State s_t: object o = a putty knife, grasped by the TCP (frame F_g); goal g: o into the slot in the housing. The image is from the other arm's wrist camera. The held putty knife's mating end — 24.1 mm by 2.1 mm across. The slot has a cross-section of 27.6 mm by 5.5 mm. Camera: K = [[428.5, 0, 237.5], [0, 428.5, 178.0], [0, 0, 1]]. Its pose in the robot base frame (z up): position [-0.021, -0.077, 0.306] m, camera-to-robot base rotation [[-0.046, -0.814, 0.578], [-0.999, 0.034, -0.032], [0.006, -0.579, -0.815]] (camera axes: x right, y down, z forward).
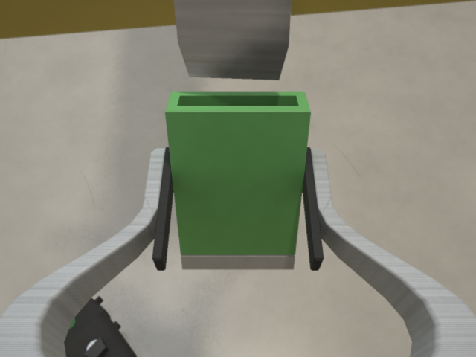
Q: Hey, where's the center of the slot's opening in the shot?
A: [237, 100]
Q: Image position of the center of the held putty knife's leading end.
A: [234, 77]
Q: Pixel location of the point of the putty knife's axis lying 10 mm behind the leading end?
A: [233, 33]
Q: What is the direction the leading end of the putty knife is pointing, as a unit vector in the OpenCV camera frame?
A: [0.02, 0.81, 0.58]
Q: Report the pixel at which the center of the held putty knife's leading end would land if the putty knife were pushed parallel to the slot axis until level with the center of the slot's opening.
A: [234, 97]
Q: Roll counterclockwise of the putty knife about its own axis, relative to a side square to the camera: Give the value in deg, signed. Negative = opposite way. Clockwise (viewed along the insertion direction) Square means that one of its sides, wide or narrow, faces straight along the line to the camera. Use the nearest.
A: -8
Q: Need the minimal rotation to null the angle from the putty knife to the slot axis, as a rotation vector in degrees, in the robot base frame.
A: [1, 0, 0]
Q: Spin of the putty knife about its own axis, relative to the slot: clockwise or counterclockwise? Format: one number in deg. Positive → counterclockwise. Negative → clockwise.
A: -7
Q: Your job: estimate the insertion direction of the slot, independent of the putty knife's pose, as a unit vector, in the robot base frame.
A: [-0.32, 0.01, -0.95]
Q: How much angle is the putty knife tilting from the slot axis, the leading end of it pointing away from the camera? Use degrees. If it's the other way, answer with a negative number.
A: 0
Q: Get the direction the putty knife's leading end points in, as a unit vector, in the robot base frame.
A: [-0.33, -0.01, -0.95]
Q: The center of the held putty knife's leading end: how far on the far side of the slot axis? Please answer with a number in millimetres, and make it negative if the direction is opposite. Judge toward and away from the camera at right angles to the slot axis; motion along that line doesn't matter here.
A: 1.7
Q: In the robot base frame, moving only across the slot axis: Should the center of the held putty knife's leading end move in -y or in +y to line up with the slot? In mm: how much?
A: -y, 0.8 mm
